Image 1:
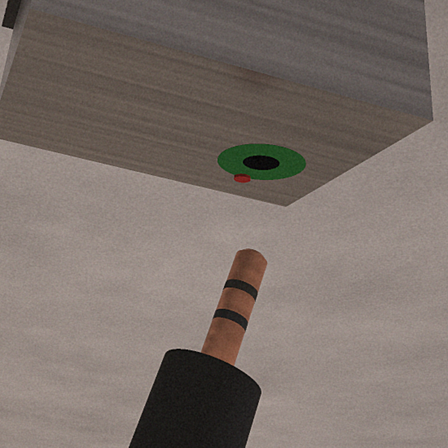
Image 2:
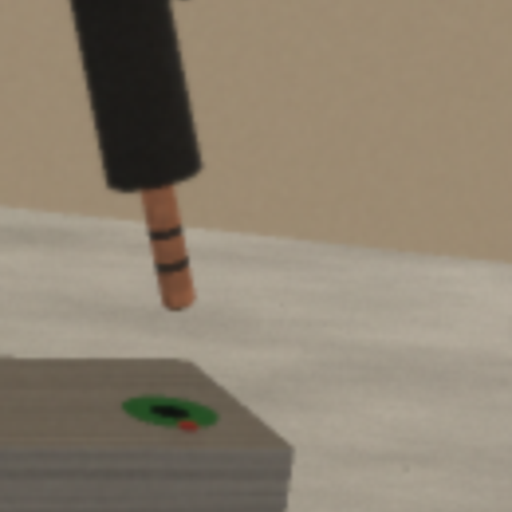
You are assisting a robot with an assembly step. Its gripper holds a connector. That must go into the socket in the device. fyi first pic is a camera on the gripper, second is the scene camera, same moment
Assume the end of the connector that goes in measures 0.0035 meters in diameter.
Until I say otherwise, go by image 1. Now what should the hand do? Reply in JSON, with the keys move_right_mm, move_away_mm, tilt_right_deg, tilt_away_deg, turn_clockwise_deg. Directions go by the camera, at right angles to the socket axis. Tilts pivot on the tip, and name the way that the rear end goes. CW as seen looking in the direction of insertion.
{"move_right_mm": 0.4, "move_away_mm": 0.2, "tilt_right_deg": 14, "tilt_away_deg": 12, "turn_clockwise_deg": 0}
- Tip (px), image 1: (252, 254)
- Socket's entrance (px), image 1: (261, 162)
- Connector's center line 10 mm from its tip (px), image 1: (224, 337)
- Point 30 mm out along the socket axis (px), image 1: (249, 442)
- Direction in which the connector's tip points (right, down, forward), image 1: [0.39, -0.75, 0.53]
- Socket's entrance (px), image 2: (170, 412)
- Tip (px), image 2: (180, 306)
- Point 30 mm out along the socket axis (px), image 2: (209, 126)
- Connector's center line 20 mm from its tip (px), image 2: (143, 119)
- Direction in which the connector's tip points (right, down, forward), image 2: [0.18, 0.97, 0.16]
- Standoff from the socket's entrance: 11.2 mm
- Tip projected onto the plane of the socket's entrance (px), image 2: (165, 412)
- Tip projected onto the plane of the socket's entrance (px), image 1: (257, 161)
